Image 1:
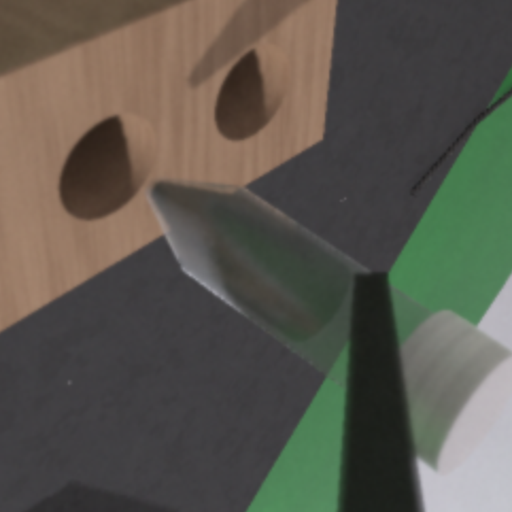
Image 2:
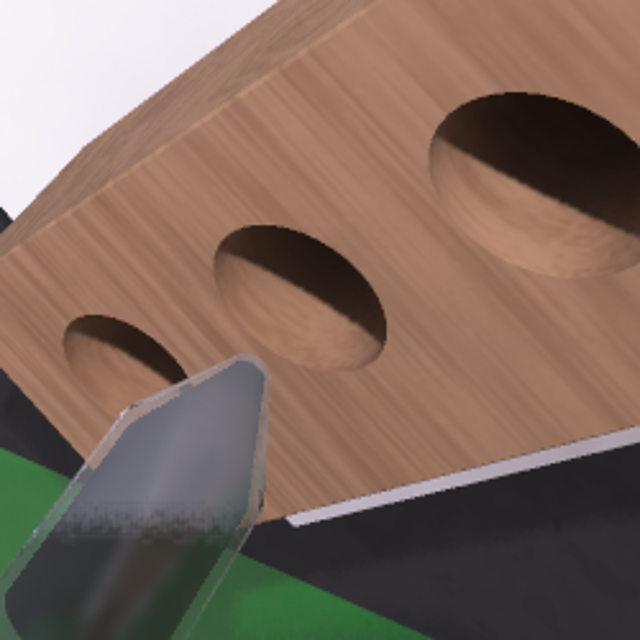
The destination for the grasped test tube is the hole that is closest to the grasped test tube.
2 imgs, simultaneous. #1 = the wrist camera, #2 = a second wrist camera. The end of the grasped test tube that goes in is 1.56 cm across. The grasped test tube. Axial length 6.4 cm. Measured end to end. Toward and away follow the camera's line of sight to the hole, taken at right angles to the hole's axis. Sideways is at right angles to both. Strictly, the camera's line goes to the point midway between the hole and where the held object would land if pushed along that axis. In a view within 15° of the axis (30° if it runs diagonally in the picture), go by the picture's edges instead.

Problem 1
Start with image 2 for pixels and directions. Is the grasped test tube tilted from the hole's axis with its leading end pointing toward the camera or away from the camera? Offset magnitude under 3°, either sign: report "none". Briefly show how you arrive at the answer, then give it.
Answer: Leading end at [253, 367]
30 mm back along its center line: [100, 596]
If it were straight, that would be at [100, 595]
The difference has a component of 0.0 px toward the camera
At about 5.13 px/mm, that's 0.0 / 5.13 = 0.0 mm
Its tail end leans asin(0.0 / 30) = 0° that way
Answer: none
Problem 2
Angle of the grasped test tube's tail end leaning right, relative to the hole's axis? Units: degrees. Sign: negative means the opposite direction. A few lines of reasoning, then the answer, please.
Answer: Leading end at [253, 367]
30 mm back along its center line: [100, 596]
If it were straight, that would be at [100, 595]
The difference has a component of 1.1 px right
At about 12.09 px/mm, that's 1.1 / 12.09 = 0.1 mm
Its tail end leans asin(0.1 / 30) = 0° that way
Answer: 0
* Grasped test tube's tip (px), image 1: [155, 187]
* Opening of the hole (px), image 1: [109, 167]
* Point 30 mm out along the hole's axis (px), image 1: [240, 260]
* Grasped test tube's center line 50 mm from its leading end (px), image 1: [399, 358]
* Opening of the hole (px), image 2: [296, 299]
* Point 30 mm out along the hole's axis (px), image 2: [156, 507]
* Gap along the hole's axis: 9.4 mm
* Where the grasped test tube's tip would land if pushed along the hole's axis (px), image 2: [292, 309]
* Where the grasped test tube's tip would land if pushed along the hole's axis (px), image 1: [116, 160]
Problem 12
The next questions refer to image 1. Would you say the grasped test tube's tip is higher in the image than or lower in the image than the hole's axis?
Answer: Higher
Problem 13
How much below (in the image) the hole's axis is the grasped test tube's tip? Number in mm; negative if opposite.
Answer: -1.6
